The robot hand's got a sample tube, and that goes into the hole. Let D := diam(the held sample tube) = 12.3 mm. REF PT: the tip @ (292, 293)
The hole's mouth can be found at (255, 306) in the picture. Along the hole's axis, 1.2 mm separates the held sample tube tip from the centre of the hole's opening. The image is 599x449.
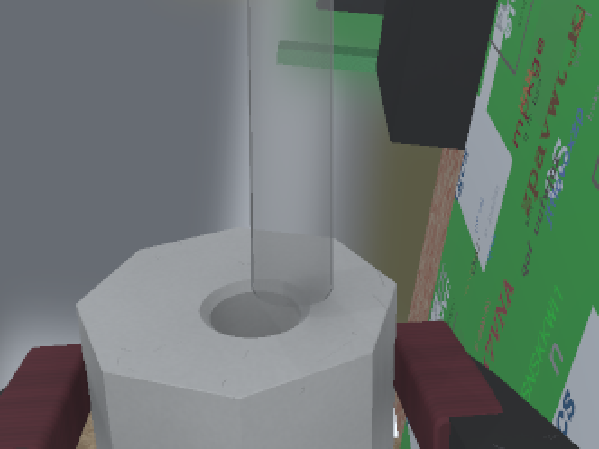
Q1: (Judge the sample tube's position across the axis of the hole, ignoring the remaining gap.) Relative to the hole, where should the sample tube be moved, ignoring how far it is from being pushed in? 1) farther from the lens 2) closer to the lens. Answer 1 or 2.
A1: 2

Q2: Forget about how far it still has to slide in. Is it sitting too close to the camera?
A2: No

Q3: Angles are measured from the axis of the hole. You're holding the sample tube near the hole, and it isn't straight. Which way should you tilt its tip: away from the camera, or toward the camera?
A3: away

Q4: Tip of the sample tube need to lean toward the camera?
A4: No

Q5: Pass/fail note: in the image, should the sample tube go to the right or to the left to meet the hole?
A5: To the left
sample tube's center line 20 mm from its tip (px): (291, 162)
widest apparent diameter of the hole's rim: 92 px
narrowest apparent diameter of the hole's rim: 48 px
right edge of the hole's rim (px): (301, 304)
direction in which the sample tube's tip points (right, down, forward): [0.01, 0.99, 0.12]
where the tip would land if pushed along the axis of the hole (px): (292, 300)
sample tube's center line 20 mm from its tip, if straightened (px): (288, 168)
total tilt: 11.0 deg
